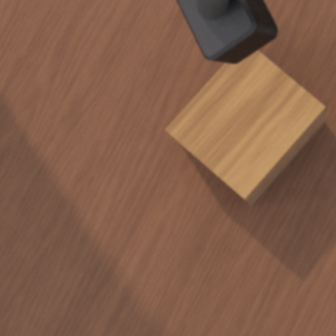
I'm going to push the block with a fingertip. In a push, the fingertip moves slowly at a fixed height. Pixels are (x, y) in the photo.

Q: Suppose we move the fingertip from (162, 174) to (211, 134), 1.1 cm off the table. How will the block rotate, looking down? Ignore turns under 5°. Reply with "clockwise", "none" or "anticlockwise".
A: clockwise
